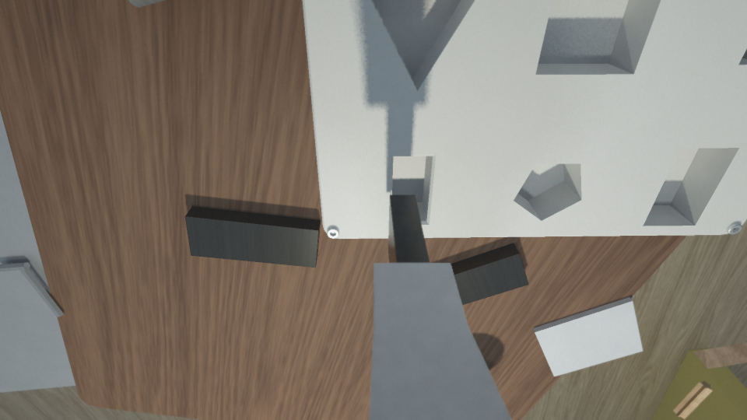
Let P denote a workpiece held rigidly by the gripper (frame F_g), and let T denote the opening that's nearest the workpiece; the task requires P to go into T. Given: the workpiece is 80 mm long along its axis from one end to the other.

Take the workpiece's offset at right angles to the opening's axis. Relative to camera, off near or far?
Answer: Far
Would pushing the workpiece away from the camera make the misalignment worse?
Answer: Yes
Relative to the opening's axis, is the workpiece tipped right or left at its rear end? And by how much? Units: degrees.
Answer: 0 degrees
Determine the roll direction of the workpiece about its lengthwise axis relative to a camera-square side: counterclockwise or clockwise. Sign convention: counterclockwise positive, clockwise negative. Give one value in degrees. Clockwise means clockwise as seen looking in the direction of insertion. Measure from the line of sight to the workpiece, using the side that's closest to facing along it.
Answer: -9
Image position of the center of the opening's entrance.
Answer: (411, 191)
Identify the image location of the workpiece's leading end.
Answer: (400, 222)
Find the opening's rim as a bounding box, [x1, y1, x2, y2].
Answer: [391, 157, 433, 223]
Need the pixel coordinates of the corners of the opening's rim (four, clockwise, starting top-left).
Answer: (393, 157), (433, 157), (427, 222), (391, 223)
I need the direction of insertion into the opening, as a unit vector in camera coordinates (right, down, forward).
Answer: [-0.02, -0.55, 0.84]
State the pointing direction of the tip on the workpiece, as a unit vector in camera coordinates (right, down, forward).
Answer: [-0.02, -0.54, 0.84]
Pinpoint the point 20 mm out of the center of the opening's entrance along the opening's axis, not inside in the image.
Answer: (415, 213)
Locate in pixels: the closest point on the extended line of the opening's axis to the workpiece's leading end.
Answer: (415, 215)
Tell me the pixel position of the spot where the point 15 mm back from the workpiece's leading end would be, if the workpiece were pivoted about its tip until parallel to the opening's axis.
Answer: (403, 242)
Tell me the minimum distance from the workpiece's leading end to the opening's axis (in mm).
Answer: 7.7
